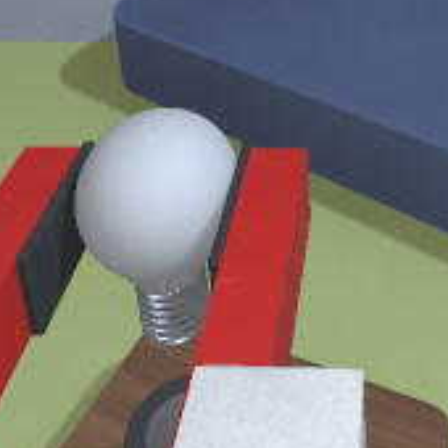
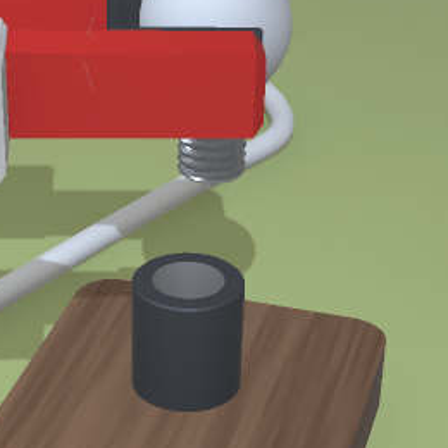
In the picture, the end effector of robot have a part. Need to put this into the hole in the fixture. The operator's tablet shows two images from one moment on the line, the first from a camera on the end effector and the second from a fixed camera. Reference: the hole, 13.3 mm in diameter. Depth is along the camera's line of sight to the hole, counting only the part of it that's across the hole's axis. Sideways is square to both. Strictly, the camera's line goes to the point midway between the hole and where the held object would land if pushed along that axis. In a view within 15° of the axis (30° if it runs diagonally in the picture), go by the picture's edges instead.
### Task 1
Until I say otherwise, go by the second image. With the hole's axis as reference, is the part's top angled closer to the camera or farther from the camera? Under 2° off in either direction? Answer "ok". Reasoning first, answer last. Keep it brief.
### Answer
If it were straight, the part would be seen about 63° from end-on
It's seen about 63° from end-on
Its top leans 63 - 63 = 0°
Final answer: ok
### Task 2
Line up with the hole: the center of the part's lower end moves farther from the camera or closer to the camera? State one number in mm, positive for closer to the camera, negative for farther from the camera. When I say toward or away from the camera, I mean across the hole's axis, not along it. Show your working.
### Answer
The second image: bottom at (211, 169), hole at (188, 279)
The first image: bottom at (176, 316), hole at (184, 428)
Let g be the gap along the axis, d the offset away from the second image's camera, and s the offset to the right in the second image
s ≈ 3.5 mm
In the second image it looks 19.3 mm out along the axis: 0.86 g + 0.51 d = 19.3
In the first image it looks 1.3 mm across the axis (right is positive): -0.9 d + 0.44 s = 1.3
Solving: g = 22.3 mm, d = 0.3 mm
Final answer: 0.3
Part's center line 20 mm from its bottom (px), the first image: (164, 225)
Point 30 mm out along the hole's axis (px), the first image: (166, 301)
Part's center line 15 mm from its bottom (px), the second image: (213, 90)
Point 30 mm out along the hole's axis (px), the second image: (191, 130)
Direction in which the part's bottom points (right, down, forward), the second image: [-0.03, 0.83, 0.55]
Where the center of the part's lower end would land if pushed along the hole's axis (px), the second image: (207, 279)
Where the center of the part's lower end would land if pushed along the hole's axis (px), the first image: (188, 408)
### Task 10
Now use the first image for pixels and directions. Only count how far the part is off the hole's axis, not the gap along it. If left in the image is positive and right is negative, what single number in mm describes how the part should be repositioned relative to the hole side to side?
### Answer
+1.3 mm
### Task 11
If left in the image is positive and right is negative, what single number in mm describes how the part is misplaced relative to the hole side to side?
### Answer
-1.3 mm
